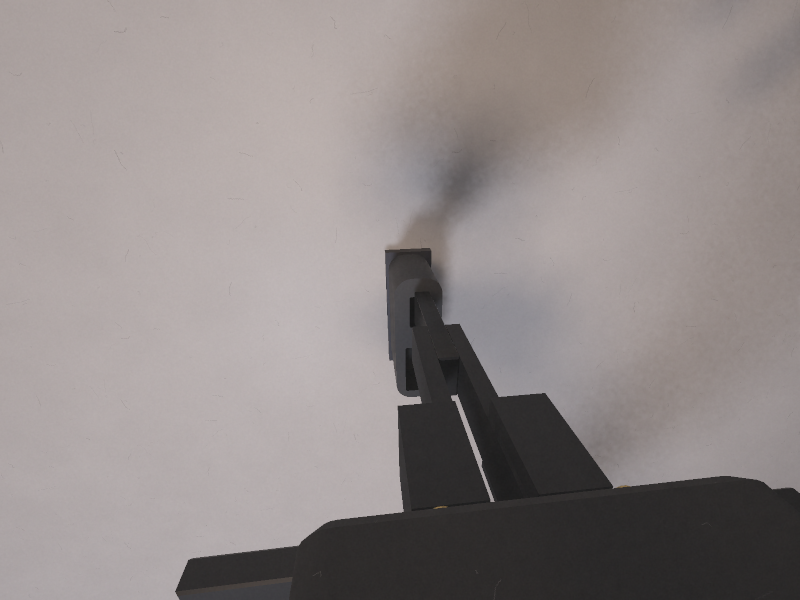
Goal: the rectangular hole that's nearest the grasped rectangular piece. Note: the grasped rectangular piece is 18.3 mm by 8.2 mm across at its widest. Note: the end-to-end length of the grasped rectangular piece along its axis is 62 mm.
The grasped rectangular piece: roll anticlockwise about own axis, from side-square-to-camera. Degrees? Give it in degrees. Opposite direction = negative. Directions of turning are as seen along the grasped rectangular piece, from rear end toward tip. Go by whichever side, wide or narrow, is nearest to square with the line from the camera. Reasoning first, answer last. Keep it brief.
Across its tip, its midline runs from (415, 307) to (427, 306)
Square to the camera, that would run from (415, 308) to (427, 304)
So it's rolled about 19° clockwise
So: -19
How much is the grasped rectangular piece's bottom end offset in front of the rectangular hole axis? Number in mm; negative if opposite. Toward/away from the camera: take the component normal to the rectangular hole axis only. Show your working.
Tip at (421, 306), rectangular hole at (417, 312)
Gap along the axis ≈ 2.0 mm
Pushed straight in, it lands at (420, 305)
Its miss has a component of 5.9 px toward the viewer
Scale that way ≈ 1.6 px/mm
Offset = 5.9 / 1.6 = 3.7 mm
So: 3.7
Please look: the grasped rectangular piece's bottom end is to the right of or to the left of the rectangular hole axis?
right
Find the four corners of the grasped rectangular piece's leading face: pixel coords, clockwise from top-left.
(415, 292), (428, 291), (427, 320), (415, 321)
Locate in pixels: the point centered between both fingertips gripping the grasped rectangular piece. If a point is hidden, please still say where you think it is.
(434, 340)
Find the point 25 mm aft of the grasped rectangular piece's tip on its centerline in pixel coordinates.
(430, 329)
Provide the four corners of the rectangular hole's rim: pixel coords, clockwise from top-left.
(410, 297), (425, 296), (425, 326), (410, 327)
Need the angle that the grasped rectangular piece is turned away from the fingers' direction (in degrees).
0
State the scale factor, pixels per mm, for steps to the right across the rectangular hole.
1.8
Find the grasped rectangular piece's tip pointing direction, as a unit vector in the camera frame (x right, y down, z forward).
[-0.11, -0.42, 0.90]
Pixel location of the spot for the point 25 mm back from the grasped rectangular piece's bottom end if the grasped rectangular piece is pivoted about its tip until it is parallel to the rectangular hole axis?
(429, 329)
